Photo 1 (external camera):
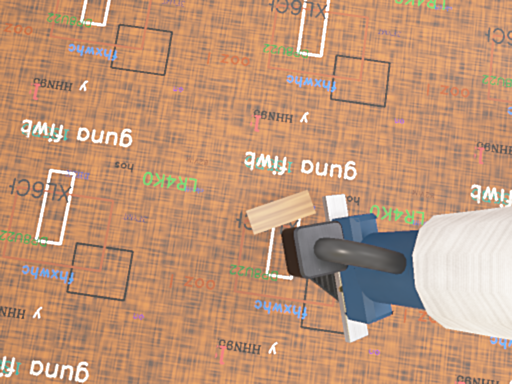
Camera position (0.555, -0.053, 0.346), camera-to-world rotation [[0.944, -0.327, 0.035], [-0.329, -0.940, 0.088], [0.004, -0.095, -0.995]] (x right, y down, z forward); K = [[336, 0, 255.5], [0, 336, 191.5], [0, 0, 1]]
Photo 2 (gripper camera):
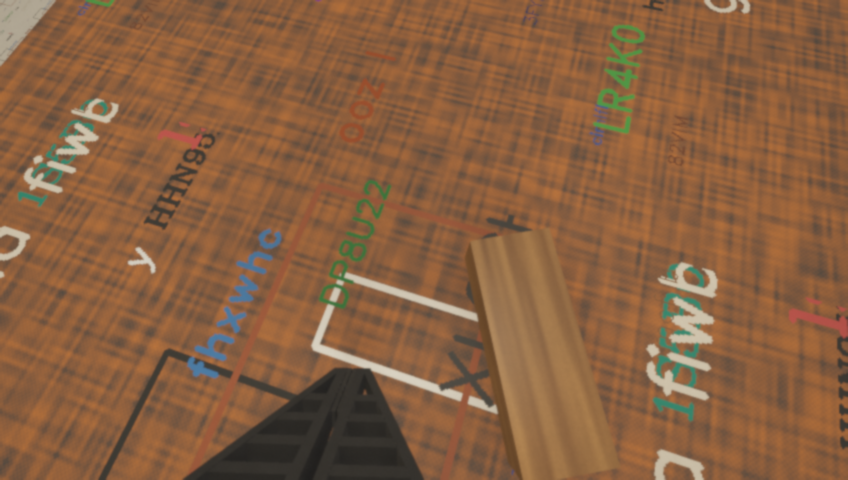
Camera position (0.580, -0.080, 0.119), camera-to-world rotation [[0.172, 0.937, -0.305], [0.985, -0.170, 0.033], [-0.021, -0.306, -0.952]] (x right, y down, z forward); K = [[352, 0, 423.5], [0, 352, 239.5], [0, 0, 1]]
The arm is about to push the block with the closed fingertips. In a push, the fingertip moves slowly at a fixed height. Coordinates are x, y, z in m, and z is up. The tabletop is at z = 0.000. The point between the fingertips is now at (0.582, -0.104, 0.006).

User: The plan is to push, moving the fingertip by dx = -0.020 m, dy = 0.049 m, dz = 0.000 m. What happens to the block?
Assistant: It slides, and turns clockwise by about 25° (seen from above).

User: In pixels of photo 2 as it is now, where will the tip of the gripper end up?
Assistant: (496, 283)

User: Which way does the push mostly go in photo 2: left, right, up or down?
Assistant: right
